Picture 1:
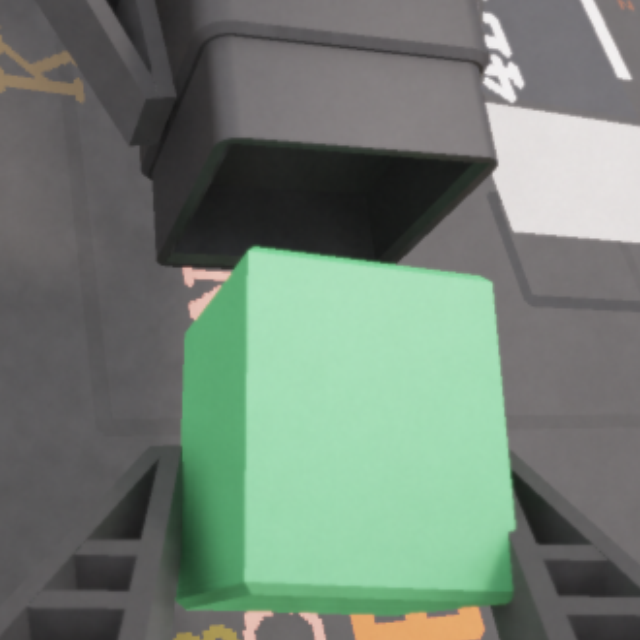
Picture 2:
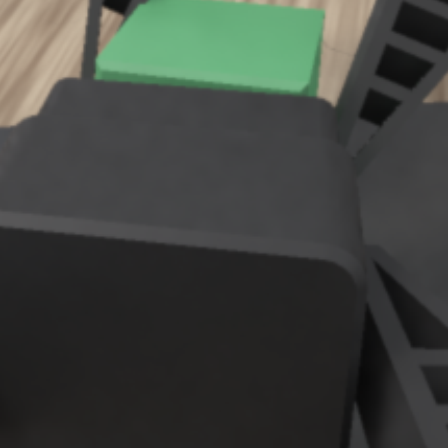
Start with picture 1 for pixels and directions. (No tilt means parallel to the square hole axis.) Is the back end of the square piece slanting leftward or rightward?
It slants leftward.
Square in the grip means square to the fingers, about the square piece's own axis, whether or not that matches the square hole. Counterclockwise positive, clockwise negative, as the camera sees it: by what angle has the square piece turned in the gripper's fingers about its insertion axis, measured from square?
-19°
